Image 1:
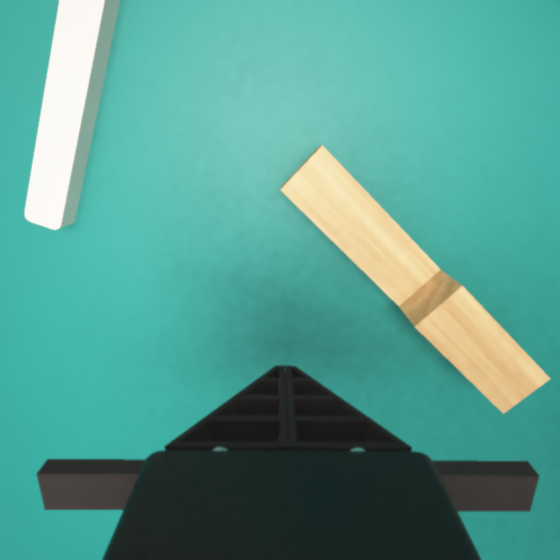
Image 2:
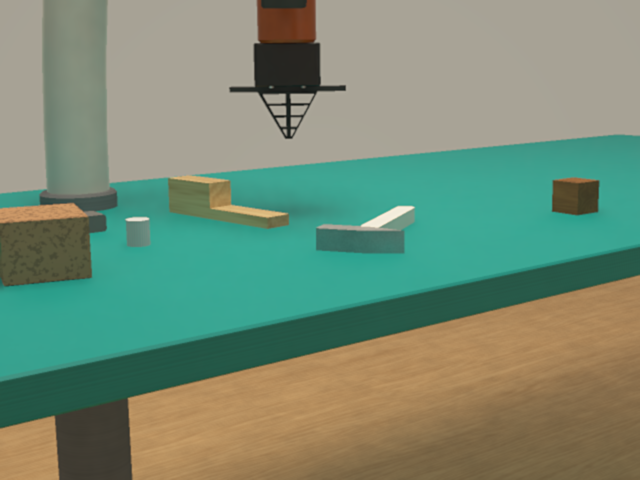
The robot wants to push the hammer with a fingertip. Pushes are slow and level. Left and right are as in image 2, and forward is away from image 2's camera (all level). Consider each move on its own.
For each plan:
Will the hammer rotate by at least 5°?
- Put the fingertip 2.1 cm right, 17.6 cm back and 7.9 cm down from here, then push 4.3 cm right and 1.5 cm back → No.
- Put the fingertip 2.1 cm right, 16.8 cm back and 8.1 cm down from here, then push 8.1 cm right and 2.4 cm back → Yes.
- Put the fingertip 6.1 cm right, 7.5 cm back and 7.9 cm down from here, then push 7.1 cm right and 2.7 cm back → Yes.
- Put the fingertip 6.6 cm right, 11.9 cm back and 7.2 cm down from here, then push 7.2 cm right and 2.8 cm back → Yes.
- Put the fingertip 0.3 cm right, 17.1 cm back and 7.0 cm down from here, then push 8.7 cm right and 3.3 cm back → Yes.
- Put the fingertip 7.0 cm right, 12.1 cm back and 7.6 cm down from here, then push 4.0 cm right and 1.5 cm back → Yes.
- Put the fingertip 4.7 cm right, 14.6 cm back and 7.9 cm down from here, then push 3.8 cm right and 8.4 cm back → Yes.
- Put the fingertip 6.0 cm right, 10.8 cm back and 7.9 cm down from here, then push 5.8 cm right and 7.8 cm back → Yes.
